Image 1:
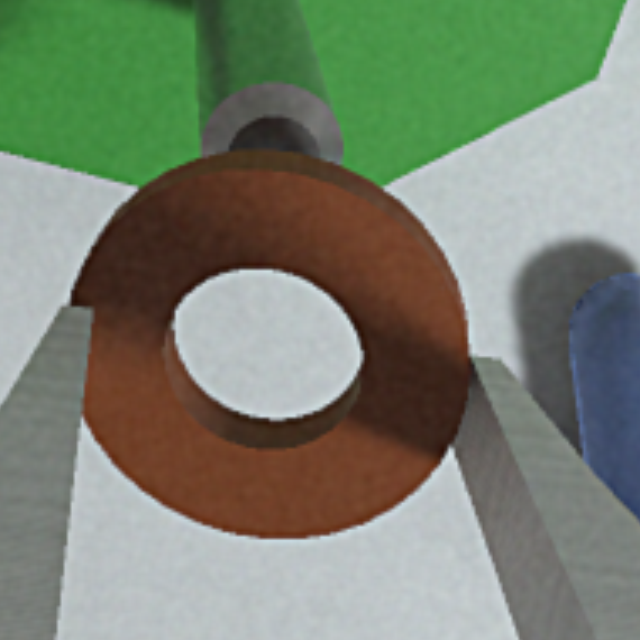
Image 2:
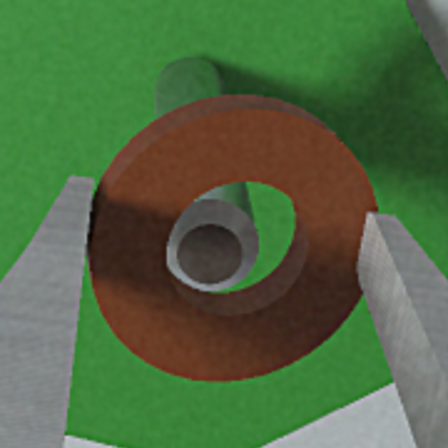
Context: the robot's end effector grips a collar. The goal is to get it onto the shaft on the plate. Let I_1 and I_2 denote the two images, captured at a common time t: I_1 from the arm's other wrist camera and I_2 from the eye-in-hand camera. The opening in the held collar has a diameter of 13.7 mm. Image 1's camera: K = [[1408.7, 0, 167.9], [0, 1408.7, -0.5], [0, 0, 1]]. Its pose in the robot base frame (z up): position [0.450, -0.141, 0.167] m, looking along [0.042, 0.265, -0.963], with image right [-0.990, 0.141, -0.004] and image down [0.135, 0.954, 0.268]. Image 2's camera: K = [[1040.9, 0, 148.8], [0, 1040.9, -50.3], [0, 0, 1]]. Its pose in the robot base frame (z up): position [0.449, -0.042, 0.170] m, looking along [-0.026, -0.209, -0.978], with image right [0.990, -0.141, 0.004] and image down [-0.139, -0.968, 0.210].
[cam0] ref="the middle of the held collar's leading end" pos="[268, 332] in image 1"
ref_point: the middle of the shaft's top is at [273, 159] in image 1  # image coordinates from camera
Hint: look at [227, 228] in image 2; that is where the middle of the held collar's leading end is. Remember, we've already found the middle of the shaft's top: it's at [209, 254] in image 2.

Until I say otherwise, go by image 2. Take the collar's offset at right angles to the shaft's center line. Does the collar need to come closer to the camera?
No.
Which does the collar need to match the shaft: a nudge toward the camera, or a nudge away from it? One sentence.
It needs a nudge away from the camera.
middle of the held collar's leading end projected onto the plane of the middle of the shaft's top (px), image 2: [219, 180]
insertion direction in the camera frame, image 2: [0.00, -0.21, 0.98]
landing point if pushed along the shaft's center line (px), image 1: [259, 263]
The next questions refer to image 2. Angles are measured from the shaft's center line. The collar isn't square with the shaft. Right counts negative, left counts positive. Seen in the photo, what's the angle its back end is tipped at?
-10°
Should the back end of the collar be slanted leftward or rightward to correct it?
It should be slanted leftward.
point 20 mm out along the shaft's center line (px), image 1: [294, 278]
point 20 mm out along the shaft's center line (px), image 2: [223, 364]
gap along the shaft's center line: 11 mm
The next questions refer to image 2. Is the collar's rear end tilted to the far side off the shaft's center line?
yes
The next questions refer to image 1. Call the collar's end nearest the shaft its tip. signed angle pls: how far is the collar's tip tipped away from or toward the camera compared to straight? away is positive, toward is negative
+2°
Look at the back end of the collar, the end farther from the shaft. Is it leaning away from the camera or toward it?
Toward it
